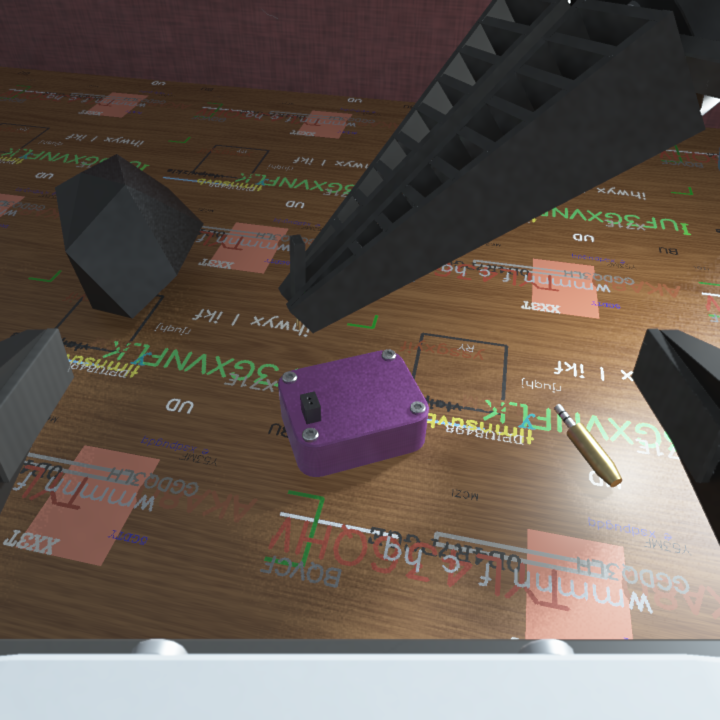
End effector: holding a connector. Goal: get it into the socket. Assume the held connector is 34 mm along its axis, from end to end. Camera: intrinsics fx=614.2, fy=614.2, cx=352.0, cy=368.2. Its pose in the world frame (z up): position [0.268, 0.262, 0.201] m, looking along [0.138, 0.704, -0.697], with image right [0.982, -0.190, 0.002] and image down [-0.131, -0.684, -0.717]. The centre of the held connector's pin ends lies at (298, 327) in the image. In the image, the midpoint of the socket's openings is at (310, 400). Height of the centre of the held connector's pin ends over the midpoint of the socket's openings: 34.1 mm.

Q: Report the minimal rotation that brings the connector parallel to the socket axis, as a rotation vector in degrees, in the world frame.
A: [3, -3, 0]
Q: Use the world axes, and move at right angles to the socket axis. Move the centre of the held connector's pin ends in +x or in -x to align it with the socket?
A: +x
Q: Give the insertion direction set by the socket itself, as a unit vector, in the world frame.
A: [0.00, 0.00, -1.00]
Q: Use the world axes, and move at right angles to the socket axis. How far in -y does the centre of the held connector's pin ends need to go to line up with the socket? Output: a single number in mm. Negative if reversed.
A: 3.7
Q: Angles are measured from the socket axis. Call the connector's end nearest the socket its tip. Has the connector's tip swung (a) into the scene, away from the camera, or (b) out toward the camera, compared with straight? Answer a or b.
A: b
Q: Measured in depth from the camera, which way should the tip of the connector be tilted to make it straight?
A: Away from the camera
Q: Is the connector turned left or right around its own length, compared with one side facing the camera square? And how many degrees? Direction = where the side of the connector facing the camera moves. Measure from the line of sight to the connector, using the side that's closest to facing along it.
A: Hard to tell from this view: somewhere between 5° right and 40° right. A closer look or another angle would help.
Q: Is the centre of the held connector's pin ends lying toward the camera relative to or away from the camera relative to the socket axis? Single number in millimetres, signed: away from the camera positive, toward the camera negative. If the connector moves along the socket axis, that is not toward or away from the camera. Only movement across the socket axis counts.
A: 3.5
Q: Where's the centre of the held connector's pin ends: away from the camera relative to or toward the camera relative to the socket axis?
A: away
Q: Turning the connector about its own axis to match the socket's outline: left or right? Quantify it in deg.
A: Hard to tell from this view: somewhere between 25° left and 10° right. A closer look or another angle would help.
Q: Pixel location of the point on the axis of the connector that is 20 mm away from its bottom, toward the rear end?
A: (297, 278)
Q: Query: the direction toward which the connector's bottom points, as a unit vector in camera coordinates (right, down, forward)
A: [-0.05, 0.75, 0.66]
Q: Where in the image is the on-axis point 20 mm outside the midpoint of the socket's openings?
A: (307, 362)
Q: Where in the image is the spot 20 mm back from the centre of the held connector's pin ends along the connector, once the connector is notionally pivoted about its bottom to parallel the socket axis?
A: (294, 280)
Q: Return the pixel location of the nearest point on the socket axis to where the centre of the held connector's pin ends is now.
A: (305, 333)
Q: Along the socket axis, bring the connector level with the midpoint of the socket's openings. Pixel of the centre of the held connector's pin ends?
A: (303, 394)
